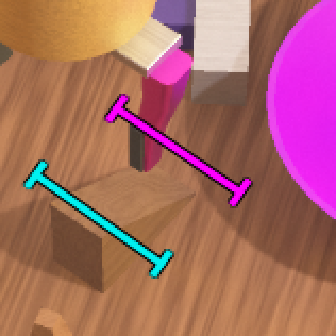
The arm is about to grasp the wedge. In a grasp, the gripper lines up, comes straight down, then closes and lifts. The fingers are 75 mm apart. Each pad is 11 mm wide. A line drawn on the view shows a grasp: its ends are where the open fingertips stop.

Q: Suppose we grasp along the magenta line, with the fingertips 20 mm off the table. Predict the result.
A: The fingers miss it, and close on air.
